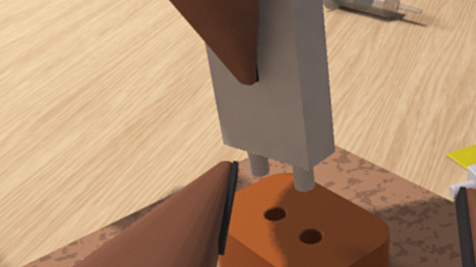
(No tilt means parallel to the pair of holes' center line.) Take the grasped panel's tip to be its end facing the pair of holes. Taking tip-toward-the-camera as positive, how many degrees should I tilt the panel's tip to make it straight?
-2 degrees
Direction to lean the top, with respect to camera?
Toward the camera.
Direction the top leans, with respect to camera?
Away from the camera.
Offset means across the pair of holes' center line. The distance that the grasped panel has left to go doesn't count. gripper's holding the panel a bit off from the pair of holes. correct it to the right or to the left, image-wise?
to the right
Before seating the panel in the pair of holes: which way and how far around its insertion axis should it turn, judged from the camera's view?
clockwise 11°
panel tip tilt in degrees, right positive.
2
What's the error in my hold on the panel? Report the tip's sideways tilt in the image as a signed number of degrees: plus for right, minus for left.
2°
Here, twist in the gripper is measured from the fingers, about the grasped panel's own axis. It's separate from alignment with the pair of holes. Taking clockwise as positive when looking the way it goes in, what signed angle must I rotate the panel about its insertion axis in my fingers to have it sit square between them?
-5°
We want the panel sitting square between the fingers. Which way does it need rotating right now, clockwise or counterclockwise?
It needs rotating counterclockwise, by 5°.
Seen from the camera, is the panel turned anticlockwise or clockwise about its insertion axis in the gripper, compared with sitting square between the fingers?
Clockwise
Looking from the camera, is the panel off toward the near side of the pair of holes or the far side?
Near side
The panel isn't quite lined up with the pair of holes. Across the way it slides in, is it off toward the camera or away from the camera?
toward
